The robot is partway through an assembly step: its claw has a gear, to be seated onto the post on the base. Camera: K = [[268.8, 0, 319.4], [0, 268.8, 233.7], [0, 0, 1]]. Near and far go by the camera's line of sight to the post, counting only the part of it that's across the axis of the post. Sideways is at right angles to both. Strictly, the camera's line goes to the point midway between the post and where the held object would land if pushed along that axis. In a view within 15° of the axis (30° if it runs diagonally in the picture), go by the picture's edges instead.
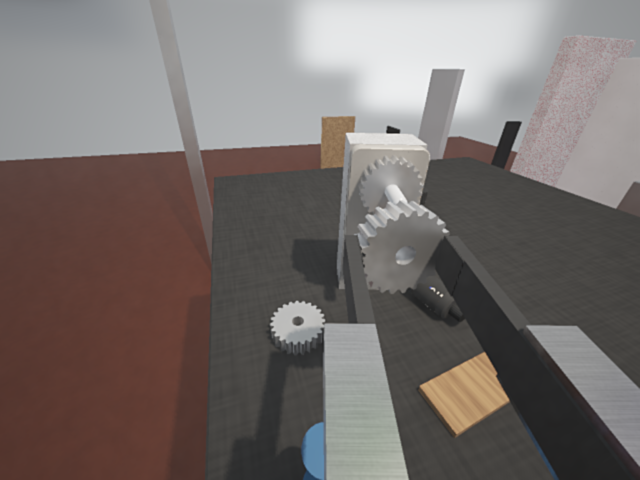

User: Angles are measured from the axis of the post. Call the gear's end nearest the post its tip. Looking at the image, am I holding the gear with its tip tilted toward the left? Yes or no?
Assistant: Yes

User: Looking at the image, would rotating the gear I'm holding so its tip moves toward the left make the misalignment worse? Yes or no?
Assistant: Yes

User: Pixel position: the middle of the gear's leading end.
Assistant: (393, 241)

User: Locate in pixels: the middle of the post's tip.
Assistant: (400, 205)

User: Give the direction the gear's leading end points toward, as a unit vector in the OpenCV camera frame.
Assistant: [-0.19, -0.45, 0.87]

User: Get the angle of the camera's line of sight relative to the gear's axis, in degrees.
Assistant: 39°

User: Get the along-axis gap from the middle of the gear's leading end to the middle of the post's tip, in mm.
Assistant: 46.5 mm

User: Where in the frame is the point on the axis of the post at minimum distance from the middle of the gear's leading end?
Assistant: (421, 241)
